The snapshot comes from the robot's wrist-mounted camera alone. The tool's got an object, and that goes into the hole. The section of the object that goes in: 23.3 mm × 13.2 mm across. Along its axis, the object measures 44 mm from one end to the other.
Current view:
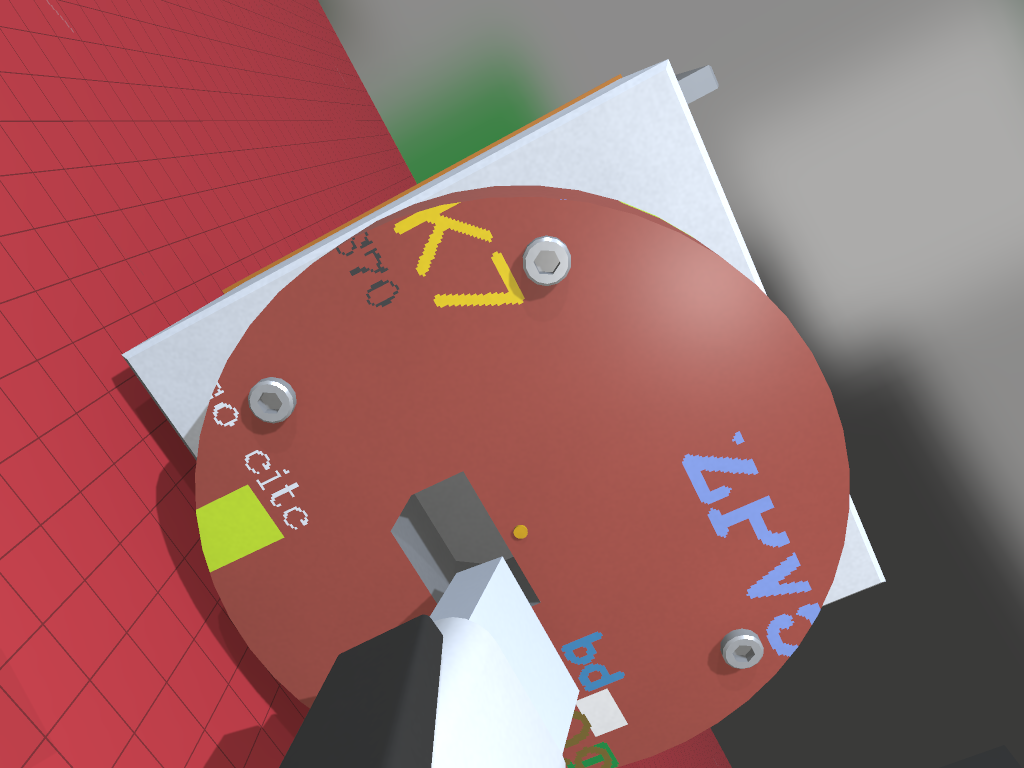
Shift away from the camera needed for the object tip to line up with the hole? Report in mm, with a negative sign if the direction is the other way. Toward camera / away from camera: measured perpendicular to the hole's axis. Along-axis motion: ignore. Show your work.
Tip at (503, 636), hole at (460, 557)
Gap along the axis ≈ 2.5 mm
Pushed straight in, it lands at (503, 624)
Its miss has a component of 63.4 px away from the camera
Scale that way ≈ 5.84 px/mm
Offset = 63.4 / 5.84 = 10.9 mm
So: -10.9

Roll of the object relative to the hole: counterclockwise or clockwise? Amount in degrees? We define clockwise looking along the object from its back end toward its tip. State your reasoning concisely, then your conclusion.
Across its tip, its midline runs from (464, 569) to (540, 700)
Matched to the hole, that would run from (467, 568) to (538, 701)
So it's rolled about 2° counterclockwise
So: 2° counterclockwise

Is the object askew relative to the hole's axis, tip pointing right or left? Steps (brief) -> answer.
Tip at (503, 636)
20 mm back along its center line: (458, 737)
If it were straight, that would be at (498, 743)
The difference has a component of 41.2 px left
At about 8.28 px/mm, that's 41.2 / 8.28 = 5.0 mm
Its back end leans asin(5.0 / 20) = 14° that way, so its tip points right
So: right
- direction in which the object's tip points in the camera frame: [0.27, -0.30, 0.91]
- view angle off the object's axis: 40°
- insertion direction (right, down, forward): [0.02, -0.33, 0.95]
